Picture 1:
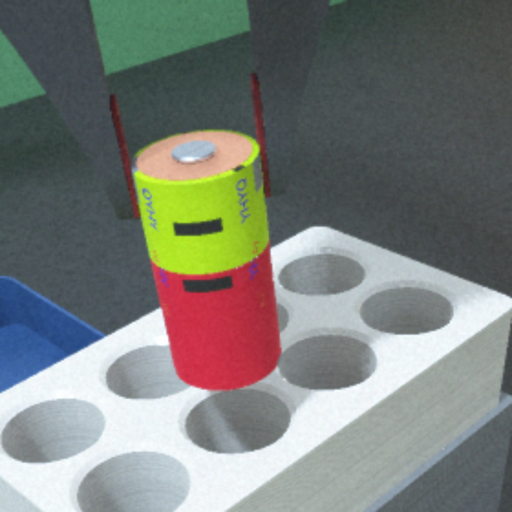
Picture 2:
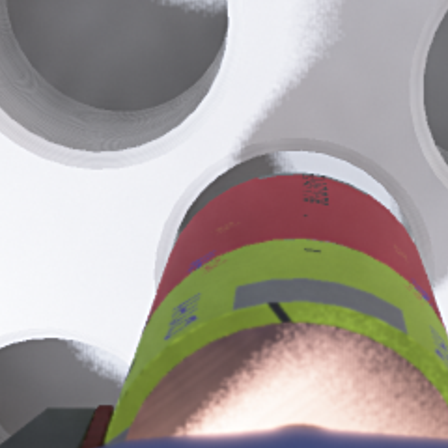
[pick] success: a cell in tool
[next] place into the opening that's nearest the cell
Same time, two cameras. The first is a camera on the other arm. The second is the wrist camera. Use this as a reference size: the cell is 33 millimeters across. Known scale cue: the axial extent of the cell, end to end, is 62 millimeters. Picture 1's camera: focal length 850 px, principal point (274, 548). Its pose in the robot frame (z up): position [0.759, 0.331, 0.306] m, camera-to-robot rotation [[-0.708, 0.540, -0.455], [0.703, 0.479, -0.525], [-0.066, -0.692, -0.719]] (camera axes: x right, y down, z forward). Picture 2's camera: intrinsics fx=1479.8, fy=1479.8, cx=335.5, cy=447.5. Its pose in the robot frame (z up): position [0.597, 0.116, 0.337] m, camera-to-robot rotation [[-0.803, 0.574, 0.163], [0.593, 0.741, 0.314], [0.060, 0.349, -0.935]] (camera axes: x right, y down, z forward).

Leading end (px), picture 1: (227, 359)
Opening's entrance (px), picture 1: (237, 415)
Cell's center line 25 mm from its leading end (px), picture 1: (215, 284)
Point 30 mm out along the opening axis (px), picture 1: (227, 333)
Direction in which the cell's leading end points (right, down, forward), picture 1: [0.10, 0.69, 0.72]
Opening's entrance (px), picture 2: (295, 279)
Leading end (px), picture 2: (295, 306)
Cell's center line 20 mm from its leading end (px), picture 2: (295, 353)
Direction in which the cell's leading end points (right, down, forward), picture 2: [-0.03, -0.35, 0.94]
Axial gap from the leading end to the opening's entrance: 20.2 mm
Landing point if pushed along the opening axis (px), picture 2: (290, 267)
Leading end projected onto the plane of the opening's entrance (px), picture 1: (234, 412)
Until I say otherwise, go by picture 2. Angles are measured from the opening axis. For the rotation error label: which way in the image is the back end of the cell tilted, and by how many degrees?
Left, 1.9°
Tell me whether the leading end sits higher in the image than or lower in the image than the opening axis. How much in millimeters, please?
Higher, 1.7 mm
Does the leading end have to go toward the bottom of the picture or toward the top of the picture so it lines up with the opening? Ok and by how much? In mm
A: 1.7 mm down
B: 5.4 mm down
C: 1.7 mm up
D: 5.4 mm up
A
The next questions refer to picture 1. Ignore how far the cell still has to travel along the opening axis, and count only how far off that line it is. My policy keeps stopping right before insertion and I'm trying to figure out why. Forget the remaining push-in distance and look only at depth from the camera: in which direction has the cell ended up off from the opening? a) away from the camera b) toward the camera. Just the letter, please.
a
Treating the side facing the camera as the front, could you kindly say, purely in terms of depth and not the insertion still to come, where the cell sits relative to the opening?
Behind it
